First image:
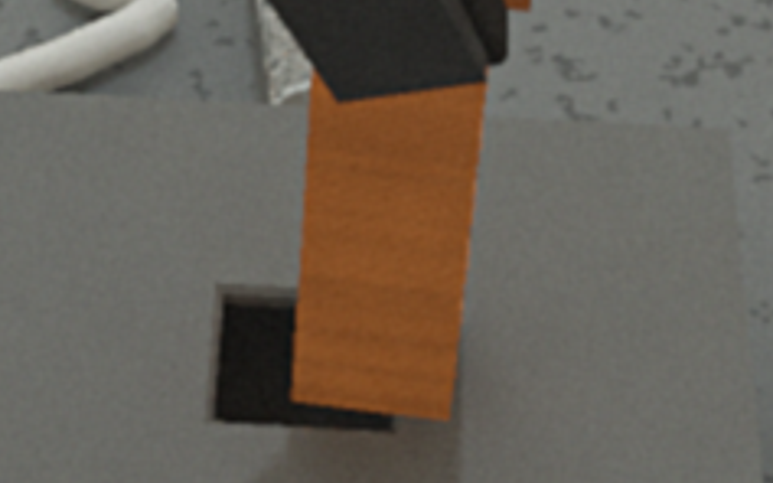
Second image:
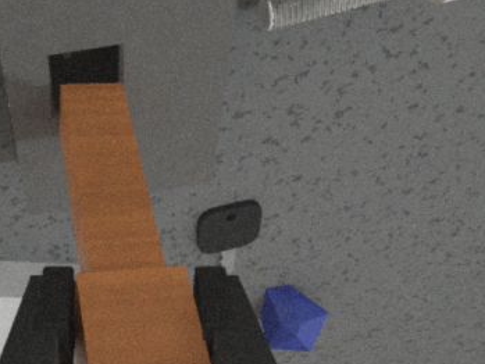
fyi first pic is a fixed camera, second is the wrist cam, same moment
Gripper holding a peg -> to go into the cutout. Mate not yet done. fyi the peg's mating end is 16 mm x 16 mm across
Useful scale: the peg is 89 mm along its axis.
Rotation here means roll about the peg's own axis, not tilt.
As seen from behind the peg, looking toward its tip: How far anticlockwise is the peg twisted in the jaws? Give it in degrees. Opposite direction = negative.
-5
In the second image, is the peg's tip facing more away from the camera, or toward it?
away
